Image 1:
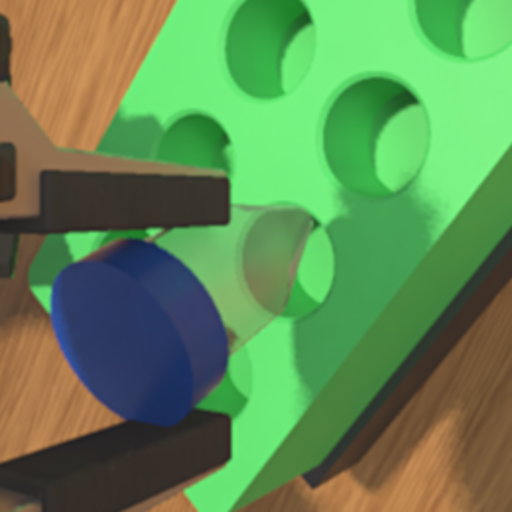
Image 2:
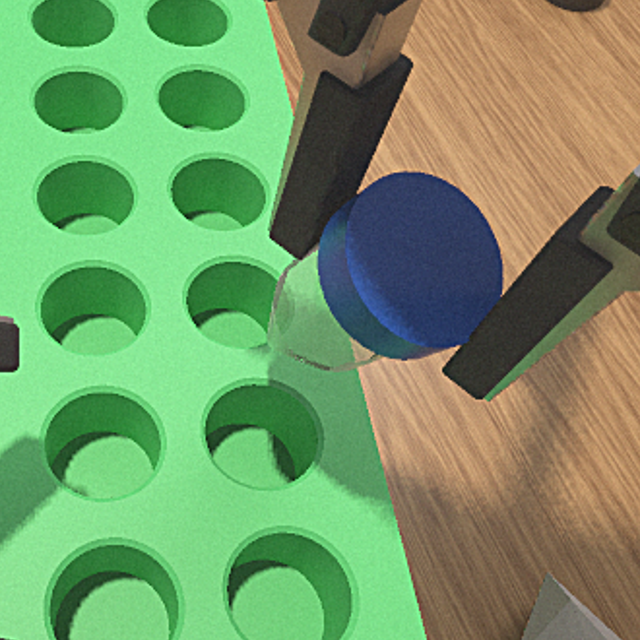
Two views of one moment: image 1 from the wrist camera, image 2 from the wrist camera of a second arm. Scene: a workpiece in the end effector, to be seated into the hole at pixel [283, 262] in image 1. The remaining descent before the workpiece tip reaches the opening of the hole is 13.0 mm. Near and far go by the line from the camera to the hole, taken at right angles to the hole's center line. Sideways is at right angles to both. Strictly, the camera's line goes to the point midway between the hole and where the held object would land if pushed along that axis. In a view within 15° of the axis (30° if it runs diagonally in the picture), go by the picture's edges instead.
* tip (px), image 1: [300, 219]
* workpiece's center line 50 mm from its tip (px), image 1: [123, 344]
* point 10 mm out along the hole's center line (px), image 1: [256, 265]
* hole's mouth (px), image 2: [262, 432]
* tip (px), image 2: [278, 339]
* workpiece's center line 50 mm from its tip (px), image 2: [423, 260]
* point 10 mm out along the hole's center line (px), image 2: [271, 412]
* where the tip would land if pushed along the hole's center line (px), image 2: [266, 368]
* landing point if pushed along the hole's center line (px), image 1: [333, 218]
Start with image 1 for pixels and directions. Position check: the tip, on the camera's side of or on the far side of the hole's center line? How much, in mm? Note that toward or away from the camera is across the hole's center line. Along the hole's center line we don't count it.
camera's side, 14 mm
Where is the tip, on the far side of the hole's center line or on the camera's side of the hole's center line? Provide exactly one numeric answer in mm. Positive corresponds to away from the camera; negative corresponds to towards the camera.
-14
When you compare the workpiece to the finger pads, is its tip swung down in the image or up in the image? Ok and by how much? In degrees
up, 21.2 deg
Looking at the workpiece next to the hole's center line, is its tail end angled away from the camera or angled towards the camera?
away
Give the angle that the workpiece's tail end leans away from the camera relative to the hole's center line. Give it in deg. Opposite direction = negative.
3.9
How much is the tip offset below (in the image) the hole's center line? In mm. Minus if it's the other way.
-9
